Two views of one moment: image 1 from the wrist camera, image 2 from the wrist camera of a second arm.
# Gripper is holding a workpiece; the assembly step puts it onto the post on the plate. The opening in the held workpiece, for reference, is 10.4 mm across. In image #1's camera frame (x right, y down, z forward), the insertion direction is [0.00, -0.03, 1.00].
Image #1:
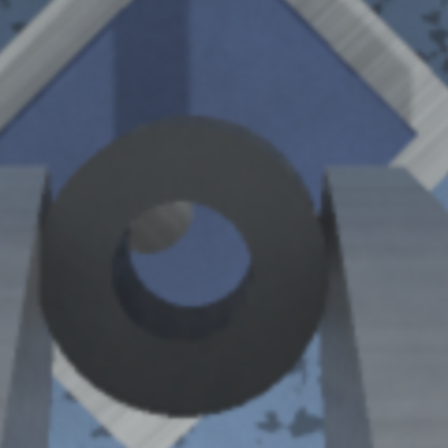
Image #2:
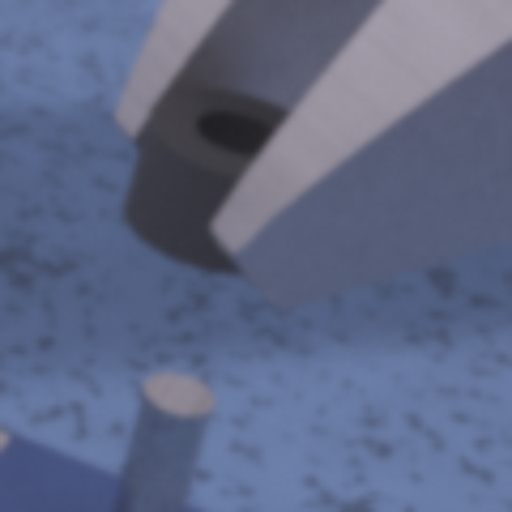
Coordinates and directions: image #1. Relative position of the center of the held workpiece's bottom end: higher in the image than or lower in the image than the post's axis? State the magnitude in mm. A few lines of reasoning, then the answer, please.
Leading end at [190, 244], post at [146, 207]
Gap along the axis ≈ 22.4 mm
Pushed straight on, it lands at [190, 209]
Its miss has a component of 2.2 px toward the bottom of the picture
Scale that way ≈ 9.98 px/mm
Offset = 2.2 / 9.98 = 0.2 mm
So: lower, 0.2 mm
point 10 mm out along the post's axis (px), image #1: [143, 221]
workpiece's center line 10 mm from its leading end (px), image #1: [184, 264]
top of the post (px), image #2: [180, 394]
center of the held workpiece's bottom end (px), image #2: [208, 226]
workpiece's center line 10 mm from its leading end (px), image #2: [230, 157]
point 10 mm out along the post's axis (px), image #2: [198, 329]
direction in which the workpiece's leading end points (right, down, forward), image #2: [-0.15, 0.78, 0.60]
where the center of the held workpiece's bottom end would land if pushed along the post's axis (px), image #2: [167, 375]
